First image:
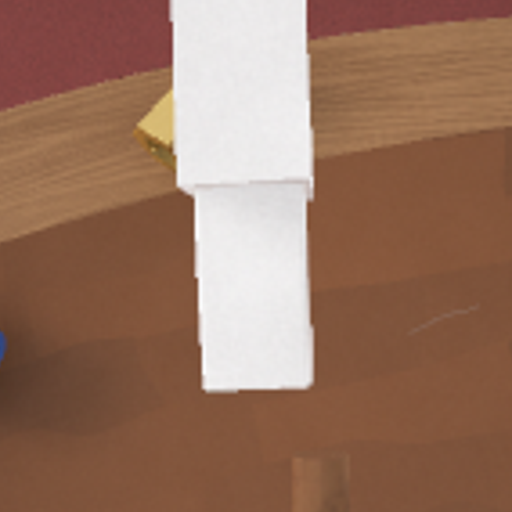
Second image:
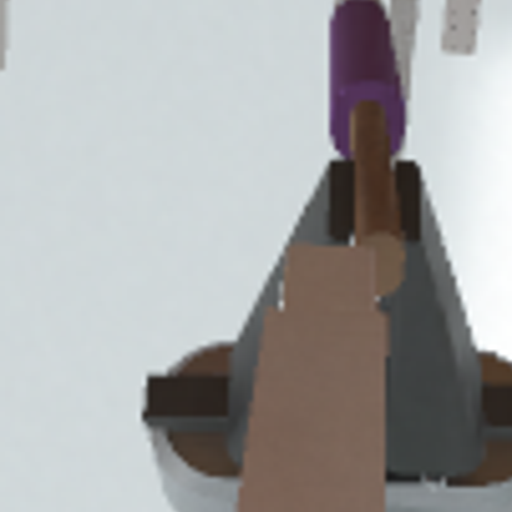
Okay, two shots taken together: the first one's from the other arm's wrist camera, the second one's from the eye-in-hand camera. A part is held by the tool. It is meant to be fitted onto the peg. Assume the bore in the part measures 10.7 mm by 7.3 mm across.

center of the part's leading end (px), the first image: (261, 380)
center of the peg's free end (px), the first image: (320, 454)
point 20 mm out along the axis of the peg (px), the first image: (320, 286)
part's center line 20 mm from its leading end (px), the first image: (254, 212)
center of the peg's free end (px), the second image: (380, 264)
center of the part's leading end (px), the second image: (331, 292)
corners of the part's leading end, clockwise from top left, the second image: (287, 242), (378, 246), (372, 340), (286, 335)
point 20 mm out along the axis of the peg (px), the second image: (385, 332)
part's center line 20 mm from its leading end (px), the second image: (324, 380)
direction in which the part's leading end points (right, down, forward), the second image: [0.07, -0.70, 0.71]
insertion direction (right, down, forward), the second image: [0.03, -0.63, 0.77]
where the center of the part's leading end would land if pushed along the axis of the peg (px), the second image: (331, 264)
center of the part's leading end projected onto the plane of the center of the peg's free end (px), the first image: (262, 454)

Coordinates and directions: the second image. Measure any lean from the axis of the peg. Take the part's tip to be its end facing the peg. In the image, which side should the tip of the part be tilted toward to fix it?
Left

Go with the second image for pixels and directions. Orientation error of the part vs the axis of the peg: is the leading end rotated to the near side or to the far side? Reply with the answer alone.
near side

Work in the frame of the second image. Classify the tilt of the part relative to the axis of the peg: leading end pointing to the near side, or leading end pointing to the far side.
near side
